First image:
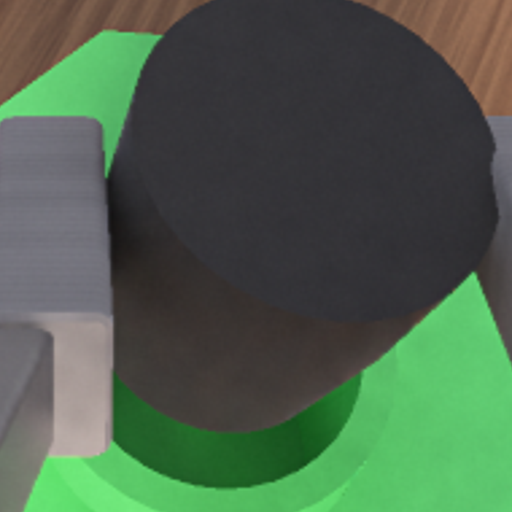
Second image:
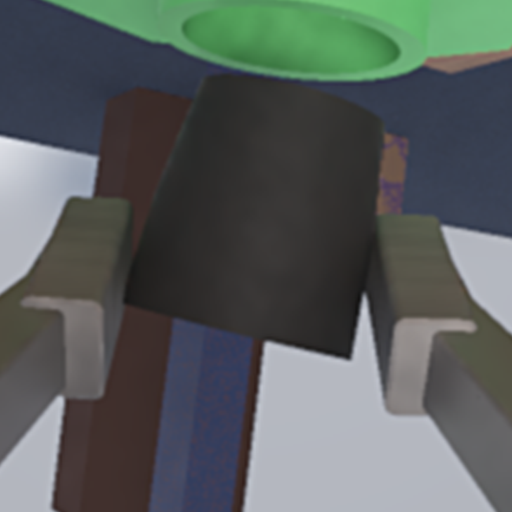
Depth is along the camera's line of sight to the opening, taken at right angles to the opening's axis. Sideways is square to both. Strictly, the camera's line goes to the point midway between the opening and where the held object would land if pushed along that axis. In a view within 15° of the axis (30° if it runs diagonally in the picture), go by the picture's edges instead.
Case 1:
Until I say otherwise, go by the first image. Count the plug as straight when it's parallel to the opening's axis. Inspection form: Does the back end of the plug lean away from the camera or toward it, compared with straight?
The back end leans 4° away from the camera.
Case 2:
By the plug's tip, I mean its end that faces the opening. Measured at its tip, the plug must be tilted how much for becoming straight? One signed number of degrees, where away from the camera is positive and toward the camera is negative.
+4°
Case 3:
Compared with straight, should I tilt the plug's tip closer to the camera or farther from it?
Farther from the camera.
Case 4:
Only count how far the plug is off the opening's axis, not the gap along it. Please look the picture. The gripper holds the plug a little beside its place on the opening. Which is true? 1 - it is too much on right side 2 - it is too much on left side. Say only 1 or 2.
2
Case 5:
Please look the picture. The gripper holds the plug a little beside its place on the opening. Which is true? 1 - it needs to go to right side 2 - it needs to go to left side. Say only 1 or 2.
1
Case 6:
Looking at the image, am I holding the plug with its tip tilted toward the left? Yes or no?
Yes
